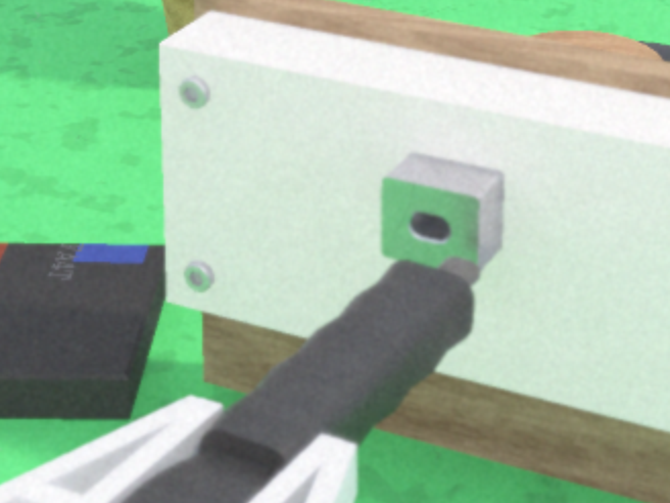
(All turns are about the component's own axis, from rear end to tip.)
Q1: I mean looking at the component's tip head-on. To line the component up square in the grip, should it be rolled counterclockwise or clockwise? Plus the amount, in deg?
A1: Clockwise, 2°
